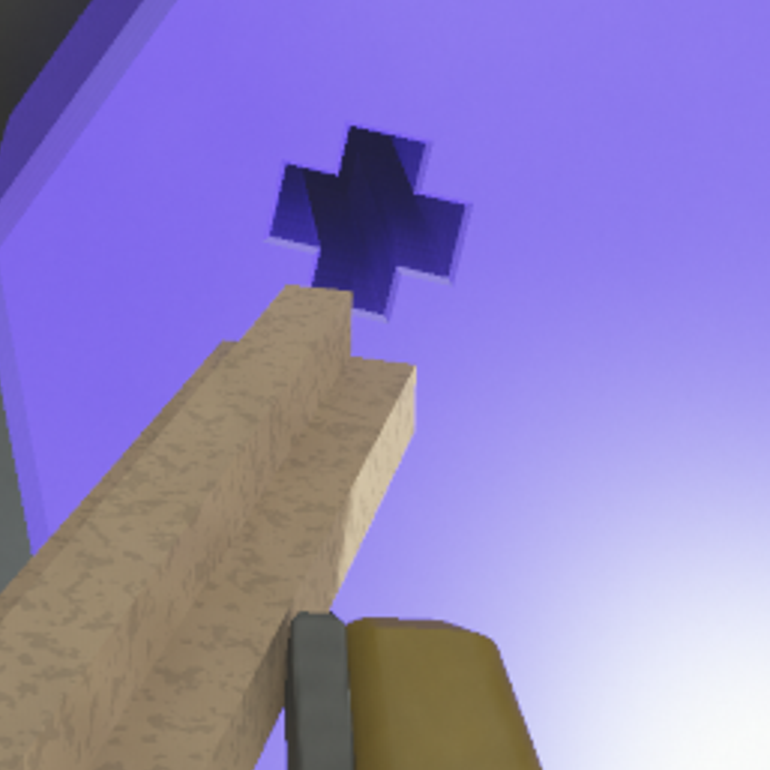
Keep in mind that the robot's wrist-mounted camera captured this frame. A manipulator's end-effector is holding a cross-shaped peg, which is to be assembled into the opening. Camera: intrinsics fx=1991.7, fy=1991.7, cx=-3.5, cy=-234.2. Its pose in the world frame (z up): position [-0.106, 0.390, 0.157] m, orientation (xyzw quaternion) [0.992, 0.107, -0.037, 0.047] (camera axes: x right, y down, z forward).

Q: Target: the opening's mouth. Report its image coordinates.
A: (367, 222)
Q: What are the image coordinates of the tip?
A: (318, 381)
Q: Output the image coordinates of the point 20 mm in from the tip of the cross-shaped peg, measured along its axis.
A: (226, 521)
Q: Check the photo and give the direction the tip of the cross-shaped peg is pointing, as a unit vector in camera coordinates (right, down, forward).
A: [0.35, -0.01, 0.94]
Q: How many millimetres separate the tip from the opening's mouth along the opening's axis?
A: 23 mm
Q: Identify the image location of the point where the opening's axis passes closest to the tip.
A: (411, 359)
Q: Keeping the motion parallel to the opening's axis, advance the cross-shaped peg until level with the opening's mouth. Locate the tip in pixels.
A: (291, 241)
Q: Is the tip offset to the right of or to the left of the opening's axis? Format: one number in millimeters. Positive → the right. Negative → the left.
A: -5
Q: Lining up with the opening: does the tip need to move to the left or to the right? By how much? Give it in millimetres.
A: Right, 5 mm
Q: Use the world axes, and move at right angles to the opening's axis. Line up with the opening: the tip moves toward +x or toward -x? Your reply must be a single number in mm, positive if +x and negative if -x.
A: 4
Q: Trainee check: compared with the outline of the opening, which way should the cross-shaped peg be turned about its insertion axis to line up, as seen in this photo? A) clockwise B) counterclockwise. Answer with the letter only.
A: A
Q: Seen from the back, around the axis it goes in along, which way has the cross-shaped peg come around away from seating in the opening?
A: Counterclockwise
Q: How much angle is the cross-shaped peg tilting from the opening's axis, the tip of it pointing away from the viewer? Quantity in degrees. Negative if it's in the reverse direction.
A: 8.2
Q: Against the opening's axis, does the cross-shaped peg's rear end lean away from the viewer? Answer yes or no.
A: No
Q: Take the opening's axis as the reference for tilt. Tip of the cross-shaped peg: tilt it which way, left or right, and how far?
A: 14.0° to the left
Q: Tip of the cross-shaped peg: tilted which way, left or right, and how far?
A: 14.0° to the right
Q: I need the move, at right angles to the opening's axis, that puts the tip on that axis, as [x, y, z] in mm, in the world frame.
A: [4.3, 2.3, 0.0]
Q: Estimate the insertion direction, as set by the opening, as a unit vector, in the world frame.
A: [0.00, 0.00, -1.00]
